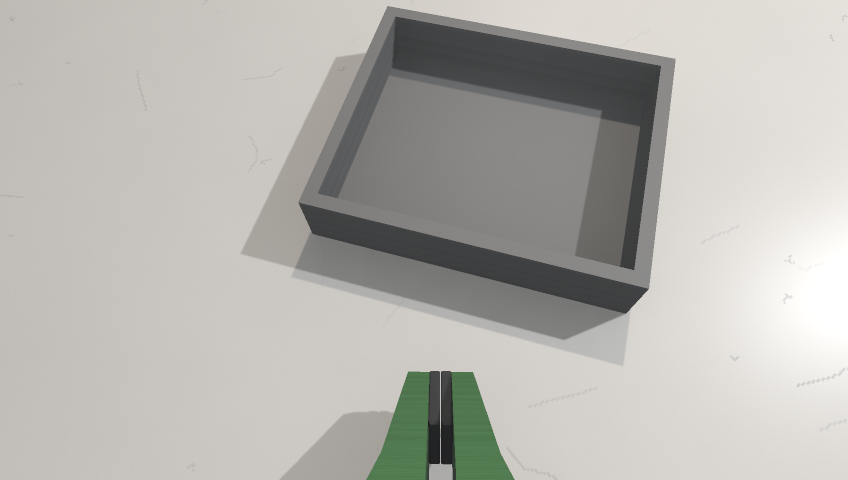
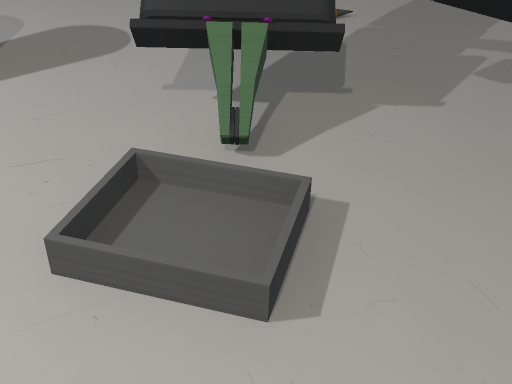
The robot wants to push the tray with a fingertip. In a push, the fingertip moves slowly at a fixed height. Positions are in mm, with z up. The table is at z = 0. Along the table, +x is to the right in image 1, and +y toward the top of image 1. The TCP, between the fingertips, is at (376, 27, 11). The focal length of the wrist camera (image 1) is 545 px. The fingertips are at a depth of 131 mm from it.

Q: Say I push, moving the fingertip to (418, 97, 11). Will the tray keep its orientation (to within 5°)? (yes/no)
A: no
